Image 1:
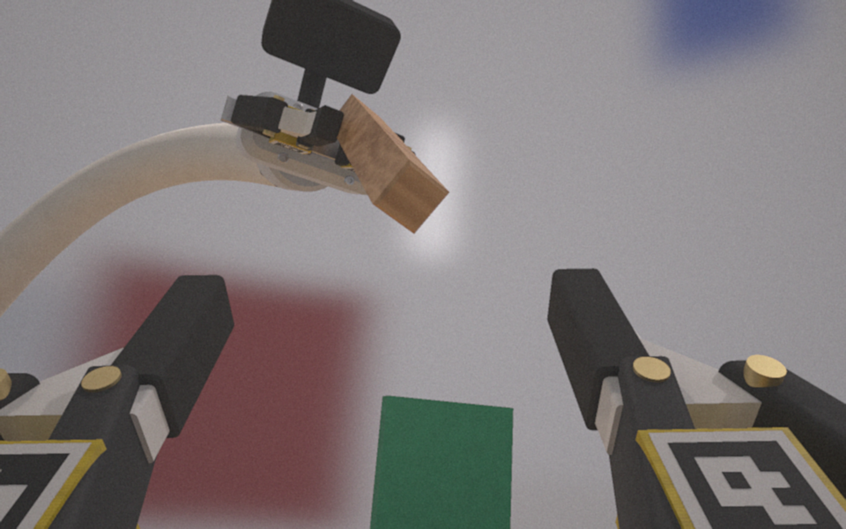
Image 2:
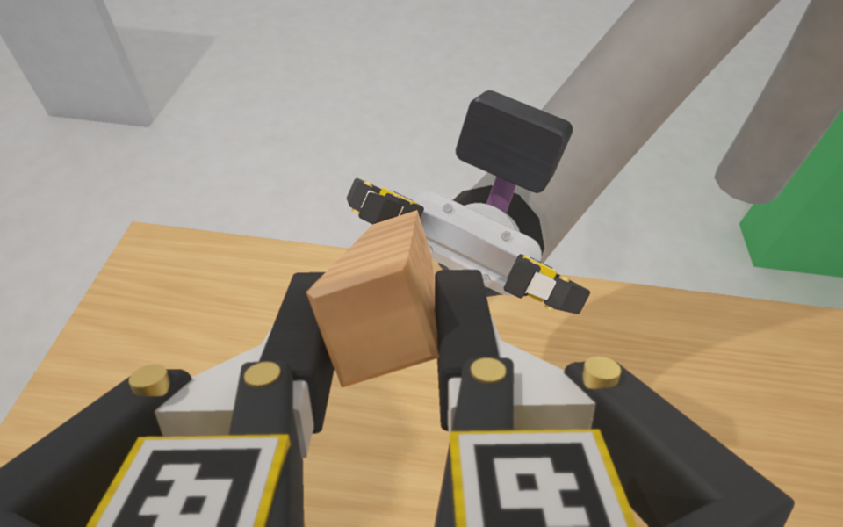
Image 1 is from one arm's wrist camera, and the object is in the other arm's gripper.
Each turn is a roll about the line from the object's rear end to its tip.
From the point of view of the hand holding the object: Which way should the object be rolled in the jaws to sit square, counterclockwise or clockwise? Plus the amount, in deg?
17.0° clockwise
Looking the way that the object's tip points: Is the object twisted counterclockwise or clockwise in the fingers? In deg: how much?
17.0° counterclockwise
